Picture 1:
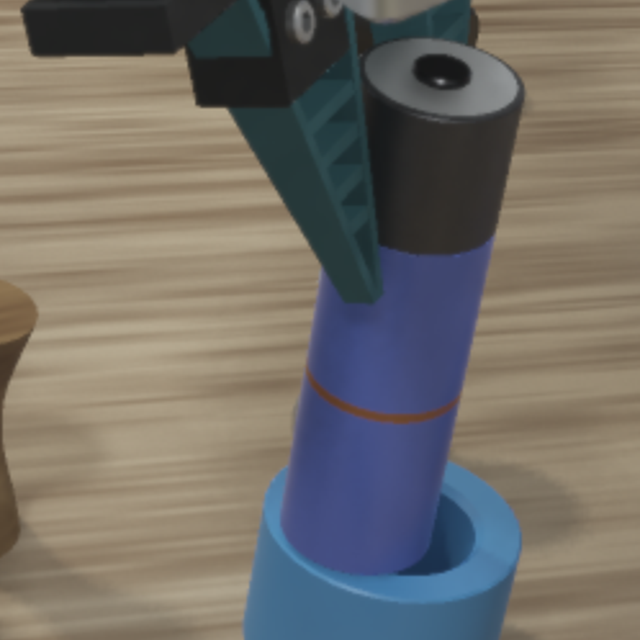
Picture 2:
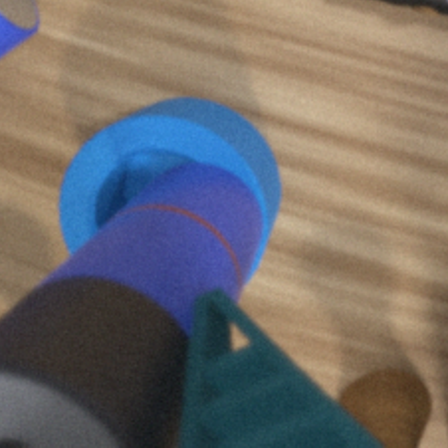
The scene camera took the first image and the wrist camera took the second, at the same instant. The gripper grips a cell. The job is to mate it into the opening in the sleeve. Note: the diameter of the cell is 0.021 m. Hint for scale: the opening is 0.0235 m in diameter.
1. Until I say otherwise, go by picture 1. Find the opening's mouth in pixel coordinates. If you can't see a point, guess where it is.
[393, 518]
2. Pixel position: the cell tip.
[354, 529]
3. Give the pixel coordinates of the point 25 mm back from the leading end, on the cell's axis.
[383, 380]
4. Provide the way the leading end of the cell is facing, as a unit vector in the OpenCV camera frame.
[-0.13, 0.77, 0.63]
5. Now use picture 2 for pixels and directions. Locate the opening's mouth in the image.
[158, 221]
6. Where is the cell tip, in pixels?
[199, 223]
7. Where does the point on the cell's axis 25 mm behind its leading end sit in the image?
[162, 278]
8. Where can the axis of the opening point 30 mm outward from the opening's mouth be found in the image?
[96, 288]
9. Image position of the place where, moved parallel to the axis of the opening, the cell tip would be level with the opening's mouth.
[200, 222]
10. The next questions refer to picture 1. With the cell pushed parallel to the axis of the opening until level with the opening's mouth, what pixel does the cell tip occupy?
[353, 533]
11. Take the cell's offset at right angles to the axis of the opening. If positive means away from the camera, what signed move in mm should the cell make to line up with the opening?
+5.2 mm
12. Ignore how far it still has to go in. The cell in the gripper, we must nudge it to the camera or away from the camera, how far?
Away from the camera, 5.2 mm.
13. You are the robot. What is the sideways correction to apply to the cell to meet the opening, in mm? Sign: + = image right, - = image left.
+5.0 mm
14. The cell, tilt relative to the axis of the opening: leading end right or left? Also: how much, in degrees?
1° right
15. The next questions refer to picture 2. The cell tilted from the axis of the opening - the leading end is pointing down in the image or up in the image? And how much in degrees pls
0°
